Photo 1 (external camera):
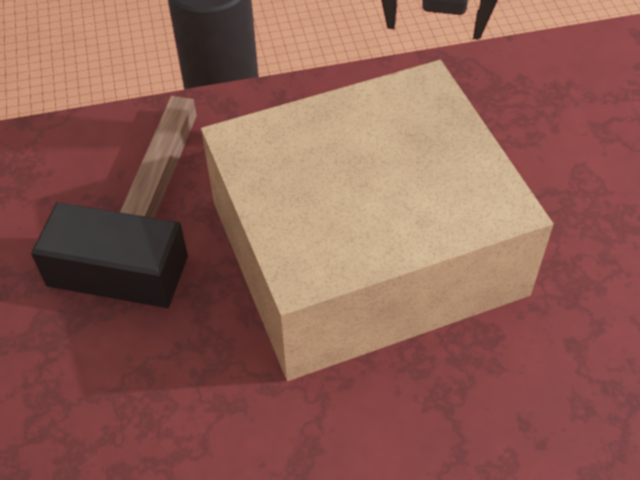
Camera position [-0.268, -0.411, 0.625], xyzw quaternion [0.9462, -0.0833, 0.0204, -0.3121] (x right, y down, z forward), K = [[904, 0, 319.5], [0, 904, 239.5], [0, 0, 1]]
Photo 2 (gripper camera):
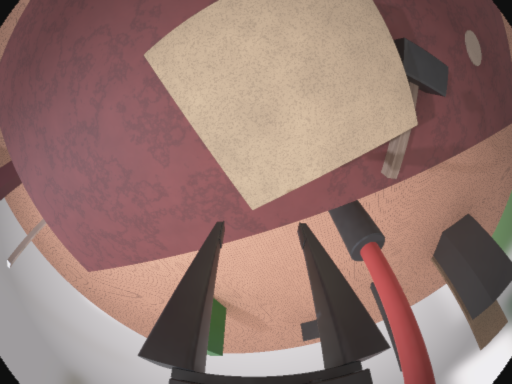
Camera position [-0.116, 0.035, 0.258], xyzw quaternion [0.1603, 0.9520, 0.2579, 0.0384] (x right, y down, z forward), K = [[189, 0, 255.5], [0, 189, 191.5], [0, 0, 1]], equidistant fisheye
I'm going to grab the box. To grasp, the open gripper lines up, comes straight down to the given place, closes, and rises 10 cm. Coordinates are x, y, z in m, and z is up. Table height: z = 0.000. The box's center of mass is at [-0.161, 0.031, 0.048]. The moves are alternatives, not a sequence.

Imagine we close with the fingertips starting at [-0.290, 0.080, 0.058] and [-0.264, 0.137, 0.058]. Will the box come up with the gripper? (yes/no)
no

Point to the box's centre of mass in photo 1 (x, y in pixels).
[367, 212]

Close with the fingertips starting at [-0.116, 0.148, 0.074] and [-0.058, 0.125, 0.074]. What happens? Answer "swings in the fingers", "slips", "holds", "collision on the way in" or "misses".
slips
